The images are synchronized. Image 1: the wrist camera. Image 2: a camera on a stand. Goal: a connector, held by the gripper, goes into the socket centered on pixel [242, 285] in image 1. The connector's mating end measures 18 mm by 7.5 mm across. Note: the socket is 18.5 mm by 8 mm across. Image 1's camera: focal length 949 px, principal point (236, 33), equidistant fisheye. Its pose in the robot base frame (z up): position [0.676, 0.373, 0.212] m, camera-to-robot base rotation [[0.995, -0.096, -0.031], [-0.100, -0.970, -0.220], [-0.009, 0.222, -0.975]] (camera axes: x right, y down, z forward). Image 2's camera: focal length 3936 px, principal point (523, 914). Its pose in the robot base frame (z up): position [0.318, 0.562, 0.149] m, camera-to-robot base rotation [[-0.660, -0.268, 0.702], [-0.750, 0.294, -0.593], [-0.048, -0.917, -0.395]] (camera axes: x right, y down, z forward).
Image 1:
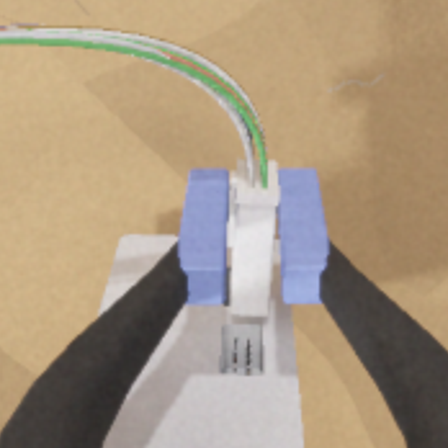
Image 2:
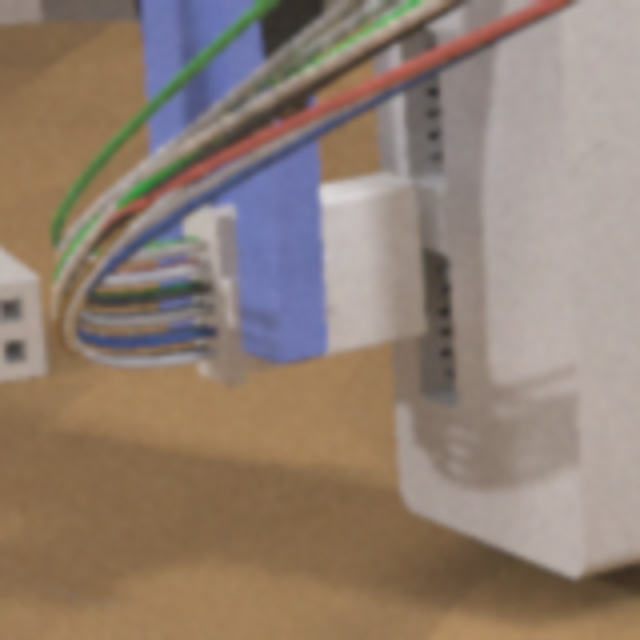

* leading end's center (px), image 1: (248, 295)
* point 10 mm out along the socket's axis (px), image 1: (243, 244)
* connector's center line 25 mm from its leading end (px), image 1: (256, 182)
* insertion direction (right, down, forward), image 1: [-0.02, 0.97, 0.22]
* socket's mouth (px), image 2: (435, 327)
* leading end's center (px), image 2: (406, 253)
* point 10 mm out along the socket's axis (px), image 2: (362, 343)
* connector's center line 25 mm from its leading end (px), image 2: (216, 294)
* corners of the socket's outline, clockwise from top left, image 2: (411, 243), (449, 255), (458, 410), (421, 397)
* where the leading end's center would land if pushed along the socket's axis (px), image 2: (425, 249)
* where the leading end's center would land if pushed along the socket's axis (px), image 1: (248, 306)
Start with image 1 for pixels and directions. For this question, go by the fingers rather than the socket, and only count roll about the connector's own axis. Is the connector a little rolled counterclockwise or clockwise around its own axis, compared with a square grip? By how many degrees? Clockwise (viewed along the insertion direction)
counterclockwise, 1 deg
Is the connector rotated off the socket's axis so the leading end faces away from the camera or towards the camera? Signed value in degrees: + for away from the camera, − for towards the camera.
-1
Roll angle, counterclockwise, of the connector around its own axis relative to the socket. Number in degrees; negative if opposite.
0
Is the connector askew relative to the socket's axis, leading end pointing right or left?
left
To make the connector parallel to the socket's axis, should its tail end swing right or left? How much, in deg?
left, 2 deg
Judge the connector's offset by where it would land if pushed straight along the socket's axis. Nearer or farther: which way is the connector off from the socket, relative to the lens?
Nearer
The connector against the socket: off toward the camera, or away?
toward the camera
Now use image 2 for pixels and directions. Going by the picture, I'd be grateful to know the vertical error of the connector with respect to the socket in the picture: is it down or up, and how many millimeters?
Up, 9.0 mm
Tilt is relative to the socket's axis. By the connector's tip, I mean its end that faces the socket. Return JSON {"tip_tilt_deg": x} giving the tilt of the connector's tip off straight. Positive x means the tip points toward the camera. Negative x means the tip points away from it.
{"tip_tilt_deg": 2}
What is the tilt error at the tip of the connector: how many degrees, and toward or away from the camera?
2° toward the camera
